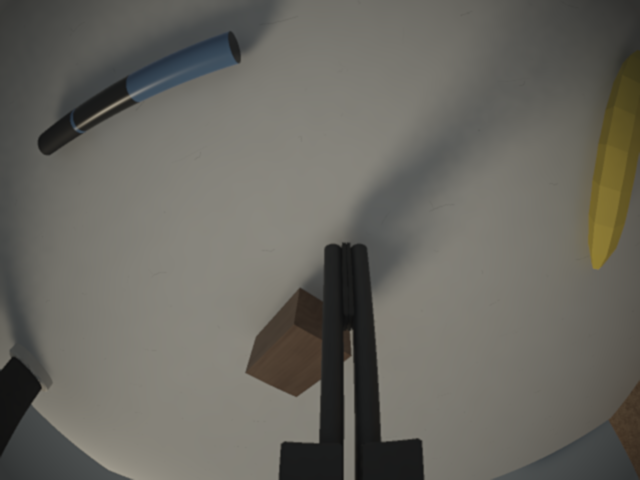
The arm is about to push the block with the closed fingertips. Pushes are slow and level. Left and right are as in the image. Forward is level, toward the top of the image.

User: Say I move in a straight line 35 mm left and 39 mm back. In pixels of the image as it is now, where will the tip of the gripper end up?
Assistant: [279, 312]

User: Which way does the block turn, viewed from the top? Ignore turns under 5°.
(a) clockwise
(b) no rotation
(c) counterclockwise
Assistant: c
